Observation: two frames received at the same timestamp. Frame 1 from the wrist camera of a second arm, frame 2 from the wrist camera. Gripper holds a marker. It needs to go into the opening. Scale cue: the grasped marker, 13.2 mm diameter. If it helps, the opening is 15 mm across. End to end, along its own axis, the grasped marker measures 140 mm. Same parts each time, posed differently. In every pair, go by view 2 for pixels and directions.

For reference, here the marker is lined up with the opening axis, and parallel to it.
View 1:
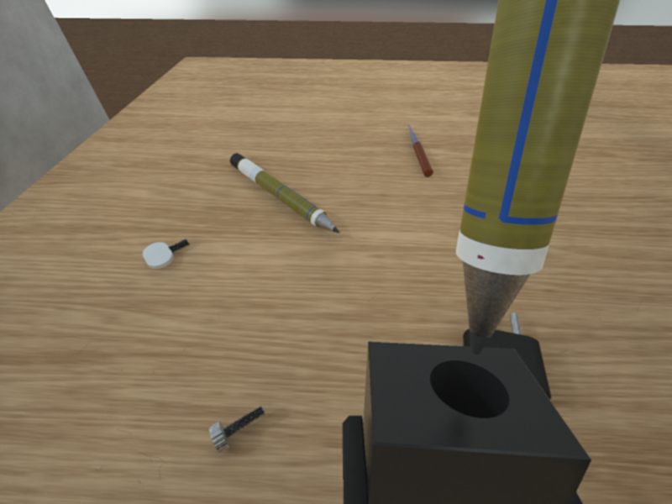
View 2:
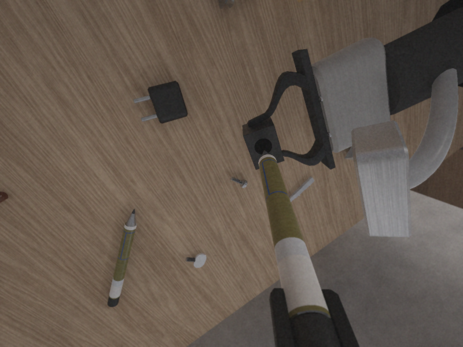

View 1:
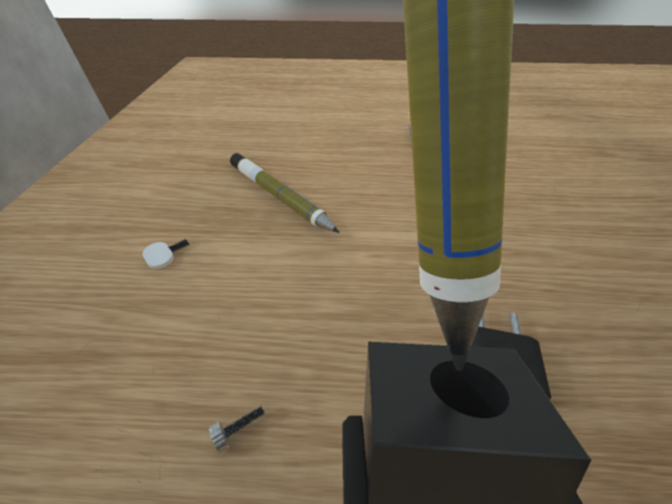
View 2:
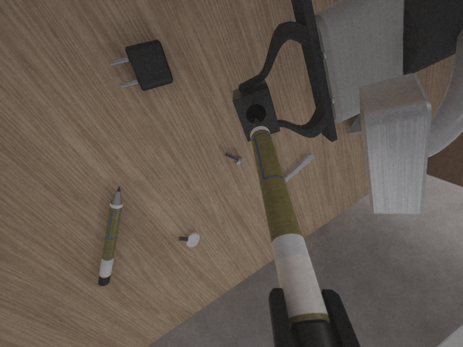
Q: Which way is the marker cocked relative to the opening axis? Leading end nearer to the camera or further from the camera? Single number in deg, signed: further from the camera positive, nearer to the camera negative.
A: -9
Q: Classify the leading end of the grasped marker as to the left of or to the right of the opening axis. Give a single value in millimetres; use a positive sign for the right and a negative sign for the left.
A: -1
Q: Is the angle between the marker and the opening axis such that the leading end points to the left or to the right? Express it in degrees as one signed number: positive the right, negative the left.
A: -2
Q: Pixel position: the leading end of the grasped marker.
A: (255, 119)
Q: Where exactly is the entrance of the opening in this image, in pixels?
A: (256, 114)
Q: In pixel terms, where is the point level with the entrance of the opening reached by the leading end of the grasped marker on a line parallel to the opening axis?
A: (255, 117)
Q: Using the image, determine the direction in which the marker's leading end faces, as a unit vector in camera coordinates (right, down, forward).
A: [-0.05, -0.70, 0.71]

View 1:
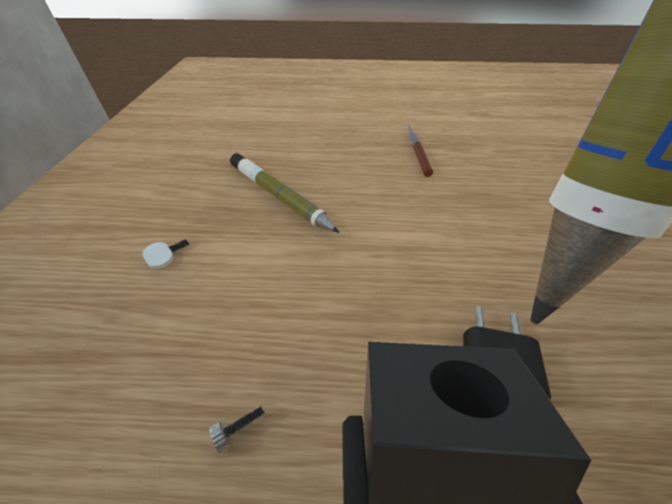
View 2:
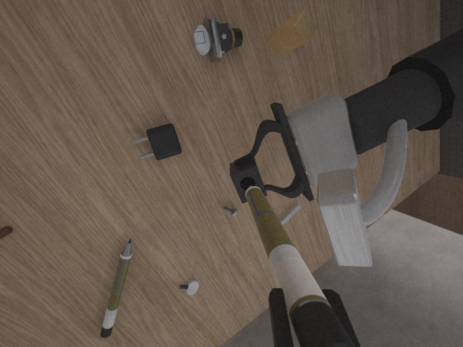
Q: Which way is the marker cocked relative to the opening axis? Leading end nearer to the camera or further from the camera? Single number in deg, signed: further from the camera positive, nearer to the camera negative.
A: +10
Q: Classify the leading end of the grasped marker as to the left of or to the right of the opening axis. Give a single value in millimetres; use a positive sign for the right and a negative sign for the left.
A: +2
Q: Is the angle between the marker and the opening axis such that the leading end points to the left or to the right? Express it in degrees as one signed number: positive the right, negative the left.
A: -6
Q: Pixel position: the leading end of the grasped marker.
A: (249, 185)
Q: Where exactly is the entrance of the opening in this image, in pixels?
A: (247, 183)
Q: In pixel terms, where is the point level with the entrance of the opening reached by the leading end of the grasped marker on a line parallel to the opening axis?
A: (248, 176)
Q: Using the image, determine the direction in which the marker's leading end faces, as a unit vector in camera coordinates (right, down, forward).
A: [-0.07, -0.26, 0.96]

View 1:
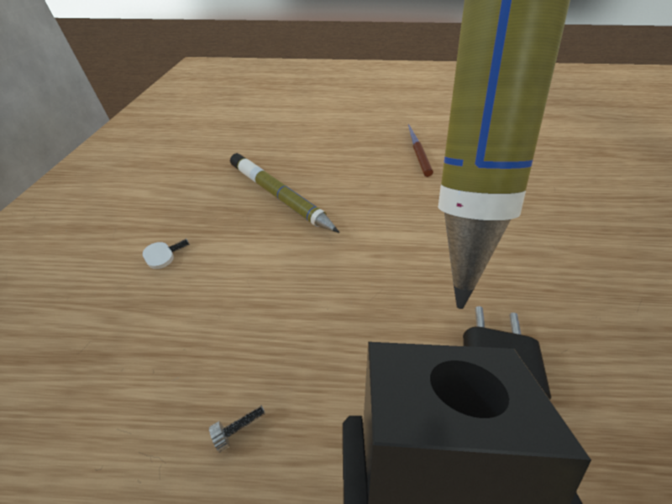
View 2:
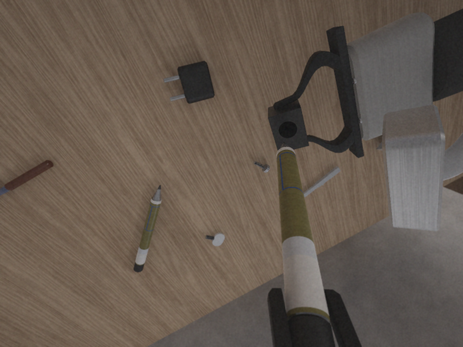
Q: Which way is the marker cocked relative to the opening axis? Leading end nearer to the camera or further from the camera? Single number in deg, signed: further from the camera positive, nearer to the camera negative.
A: -1
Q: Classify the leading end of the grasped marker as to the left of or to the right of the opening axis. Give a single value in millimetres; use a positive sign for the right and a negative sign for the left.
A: -4
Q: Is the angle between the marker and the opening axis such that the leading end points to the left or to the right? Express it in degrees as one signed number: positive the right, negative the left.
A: 0
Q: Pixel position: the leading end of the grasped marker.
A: (284, 142)
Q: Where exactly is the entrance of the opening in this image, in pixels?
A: (287, 129)
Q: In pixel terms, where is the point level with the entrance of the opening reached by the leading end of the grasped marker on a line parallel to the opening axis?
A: (283, 134)
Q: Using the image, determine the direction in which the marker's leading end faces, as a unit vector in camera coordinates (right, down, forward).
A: [0.14, -0.57, 0.81]
